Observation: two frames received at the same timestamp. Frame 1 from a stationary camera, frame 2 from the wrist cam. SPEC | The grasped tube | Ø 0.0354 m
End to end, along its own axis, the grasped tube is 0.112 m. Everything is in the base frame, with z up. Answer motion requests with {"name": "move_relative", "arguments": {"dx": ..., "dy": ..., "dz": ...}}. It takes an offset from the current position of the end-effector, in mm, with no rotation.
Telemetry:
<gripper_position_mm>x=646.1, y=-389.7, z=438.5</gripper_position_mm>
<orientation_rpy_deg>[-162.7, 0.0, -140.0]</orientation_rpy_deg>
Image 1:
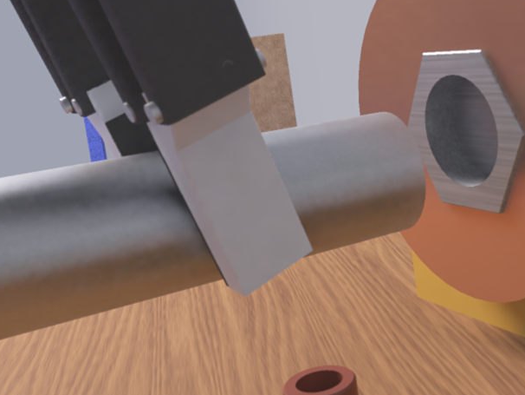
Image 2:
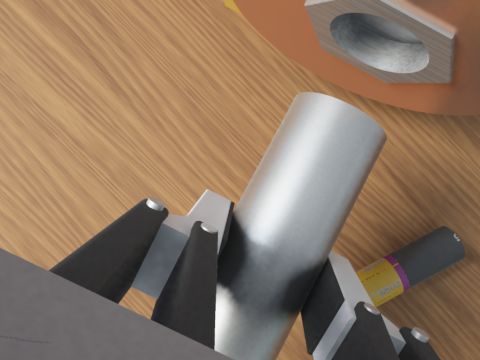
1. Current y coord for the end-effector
-389.7
